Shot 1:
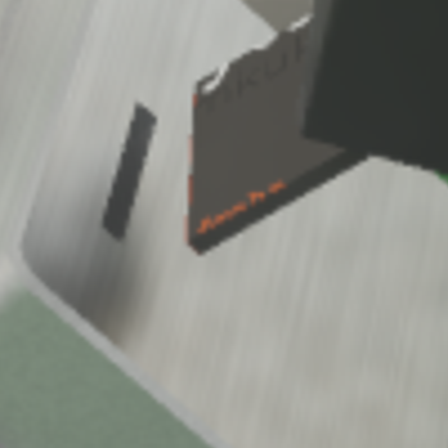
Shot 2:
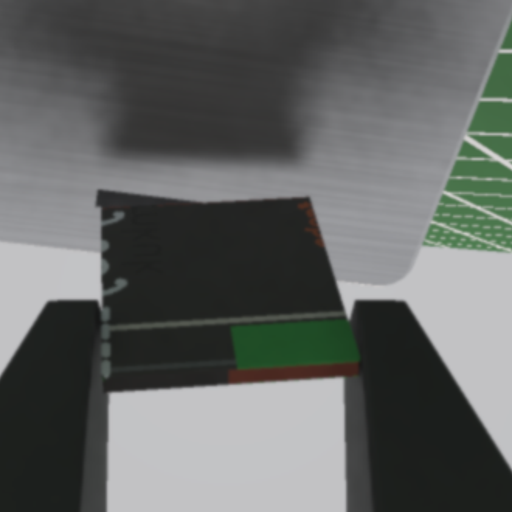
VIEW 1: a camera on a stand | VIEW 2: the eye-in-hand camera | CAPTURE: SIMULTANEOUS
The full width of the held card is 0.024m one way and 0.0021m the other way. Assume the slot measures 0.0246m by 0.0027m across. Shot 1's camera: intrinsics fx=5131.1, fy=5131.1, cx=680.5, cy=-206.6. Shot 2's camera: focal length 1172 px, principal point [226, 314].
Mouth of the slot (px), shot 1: [129, 170]
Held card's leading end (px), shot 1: [195, 168]
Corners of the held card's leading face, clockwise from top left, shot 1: [193, 84], [206, 97], [197, 257], [184, 242]
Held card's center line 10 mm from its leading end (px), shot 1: [280, 119]
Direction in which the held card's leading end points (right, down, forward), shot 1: [-0.83, 0.49, 0.29]
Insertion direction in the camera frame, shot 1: [-0.71, 0.63, 0.32]
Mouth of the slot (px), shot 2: [198, 210]
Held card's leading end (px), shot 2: [205, 209]
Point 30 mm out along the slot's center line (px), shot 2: [202, 397]
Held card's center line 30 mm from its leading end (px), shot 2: [230, 364]
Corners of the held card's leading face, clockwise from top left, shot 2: [100, 207], [309, 195], [309, 211], [102, 223]
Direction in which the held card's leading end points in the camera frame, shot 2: [-0.09, -0.56, 0.82]
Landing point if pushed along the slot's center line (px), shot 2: [205, 183]
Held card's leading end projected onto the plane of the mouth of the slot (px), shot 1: [161, 199]

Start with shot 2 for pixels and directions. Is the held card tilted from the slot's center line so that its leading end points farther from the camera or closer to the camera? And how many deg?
Farther, 10°

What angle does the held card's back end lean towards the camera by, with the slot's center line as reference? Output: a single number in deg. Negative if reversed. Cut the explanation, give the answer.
10

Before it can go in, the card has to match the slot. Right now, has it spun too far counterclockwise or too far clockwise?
counterclockwise

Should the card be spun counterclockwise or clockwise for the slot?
Clockwise

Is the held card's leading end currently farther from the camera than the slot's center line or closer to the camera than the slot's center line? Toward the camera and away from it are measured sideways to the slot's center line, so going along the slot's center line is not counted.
Closer

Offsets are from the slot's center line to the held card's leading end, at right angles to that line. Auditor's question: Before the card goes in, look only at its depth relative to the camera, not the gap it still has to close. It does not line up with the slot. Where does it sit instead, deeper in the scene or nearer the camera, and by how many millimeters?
Nearer the camera, 4 mm

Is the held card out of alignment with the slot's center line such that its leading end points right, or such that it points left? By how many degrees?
Left, 3°

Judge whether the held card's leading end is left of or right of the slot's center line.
Right

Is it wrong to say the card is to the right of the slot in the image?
No

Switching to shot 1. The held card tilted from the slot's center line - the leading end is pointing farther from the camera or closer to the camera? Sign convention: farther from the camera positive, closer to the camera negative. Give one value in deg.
-1

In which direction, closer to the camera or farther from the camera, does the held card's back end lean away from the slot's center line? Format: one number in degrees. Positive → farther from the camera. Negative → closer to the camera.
1
